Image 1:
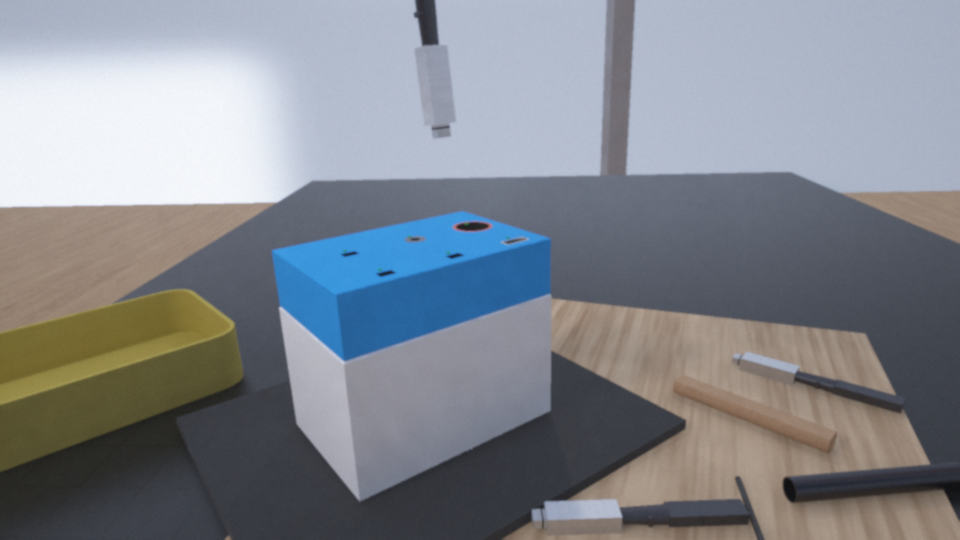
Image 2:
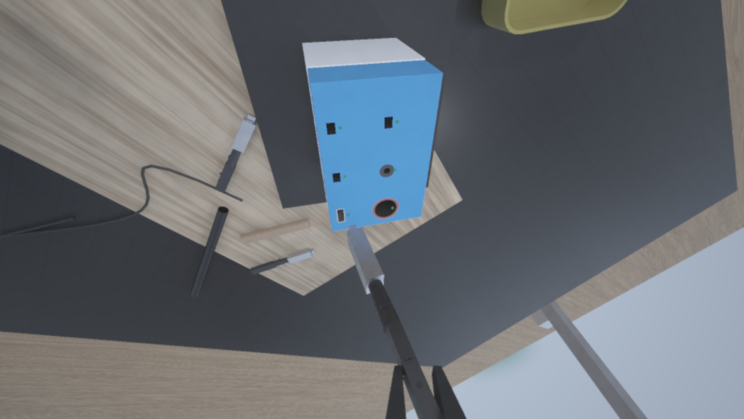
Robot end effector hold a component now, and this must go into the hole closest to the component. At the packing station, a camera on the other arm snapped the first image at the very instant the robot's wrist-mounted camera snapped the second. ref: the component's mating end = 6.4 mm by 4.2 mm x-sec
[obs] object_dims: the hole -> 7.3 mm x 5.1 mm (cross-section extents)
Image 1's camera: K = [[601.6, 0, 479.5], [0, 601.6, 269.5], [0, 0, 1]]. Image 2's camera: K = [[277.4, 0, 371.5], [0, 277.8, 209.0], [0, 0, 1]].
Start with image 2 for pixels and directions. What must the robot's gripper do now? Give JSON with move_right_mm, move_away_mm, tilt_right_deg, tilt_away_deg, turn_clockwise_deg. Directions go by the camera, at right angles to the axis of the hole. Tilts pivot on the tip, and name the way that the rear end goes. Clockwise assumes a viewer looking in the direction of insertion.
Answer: {"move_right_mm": -2.2, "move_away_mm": 2.4, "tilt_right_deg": -7, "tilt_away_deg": 0, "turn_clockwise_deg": 0}

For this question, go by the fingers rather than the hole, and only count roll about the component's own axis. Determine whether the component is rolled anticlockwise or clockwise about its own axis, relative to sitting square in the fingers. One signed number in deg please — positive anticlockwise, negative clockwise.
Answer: -1
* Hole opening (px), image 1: [455, 255]
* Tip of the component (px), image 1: [441, 137]
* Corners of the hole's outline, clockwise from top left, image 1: [445, 256], [458, 252], [465, 255], [451, 259]
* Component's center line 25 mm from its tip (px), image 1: [434, 74]
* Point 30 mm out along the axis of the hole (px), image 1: [452, 188]
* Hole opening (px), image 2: [336, 177]
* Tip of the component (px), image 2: [352, 229]
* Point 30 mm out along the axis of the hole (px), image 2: [343, 206]
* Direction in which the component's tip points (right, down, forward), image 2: [-0.33, -0.62, 0.72]
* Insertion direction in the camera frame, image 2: [-0.22, -0.65, 0.73]
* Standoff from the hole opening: 51.4 mm
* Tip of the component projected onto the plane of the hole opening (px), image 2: [339, 173]
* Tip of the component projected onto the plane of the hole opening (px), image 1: [447, 256]
